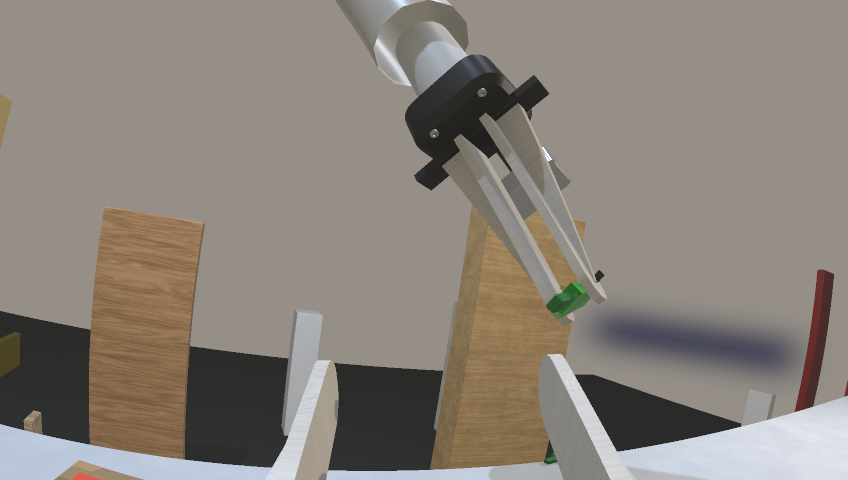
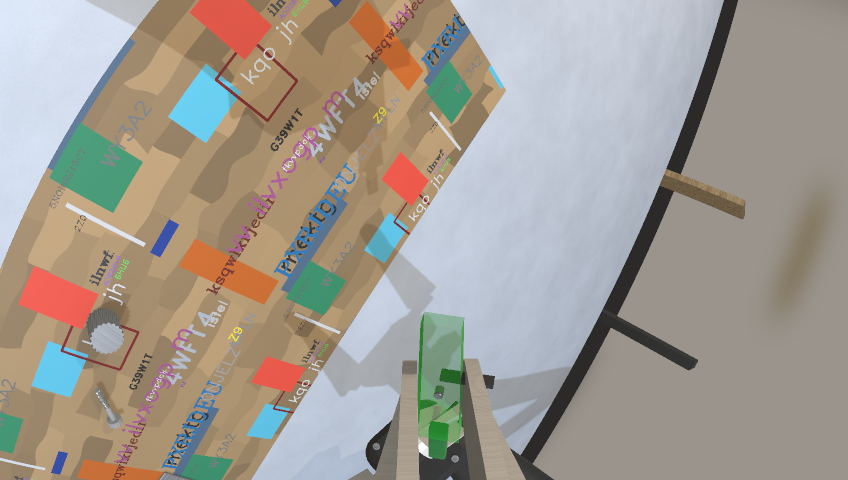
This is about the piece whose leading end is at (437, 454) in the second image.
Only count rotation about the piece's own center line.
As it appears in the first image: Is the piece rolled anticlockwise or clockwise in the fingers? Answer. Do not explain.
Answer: anticlockwise
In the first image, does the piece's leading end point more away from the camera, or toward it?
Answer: toward
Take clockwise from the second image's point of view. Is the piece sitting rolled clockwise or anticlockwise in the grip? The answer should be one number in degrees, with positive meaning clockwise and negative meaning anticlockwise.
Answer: 14
